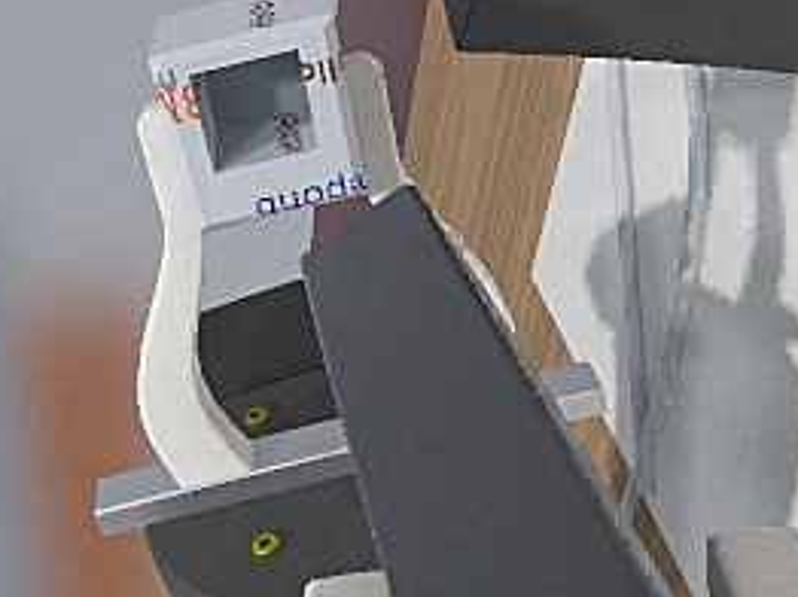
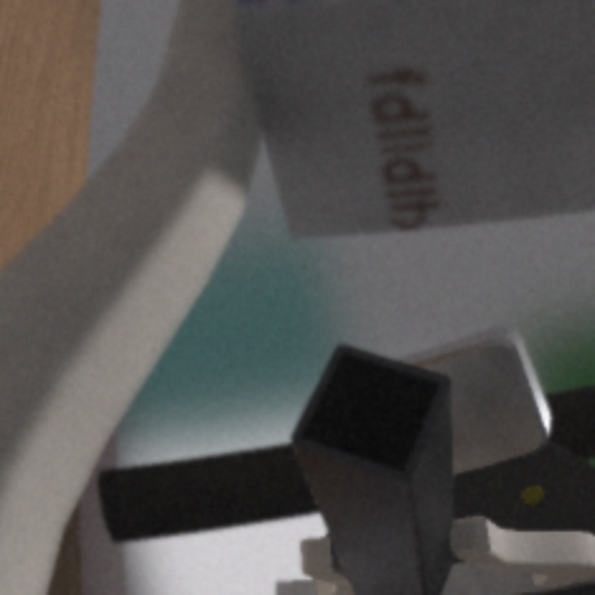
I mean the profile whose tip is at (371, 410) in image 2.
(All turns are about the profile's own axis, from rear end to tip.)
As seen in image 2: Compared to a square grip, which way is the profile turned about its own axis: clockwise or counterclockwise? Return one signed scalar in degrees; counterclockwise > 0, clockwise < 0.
-24.4

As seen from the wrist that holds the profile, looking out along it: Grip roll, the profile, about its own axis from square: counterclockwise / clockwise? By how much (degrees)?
24.4° counterclockwise
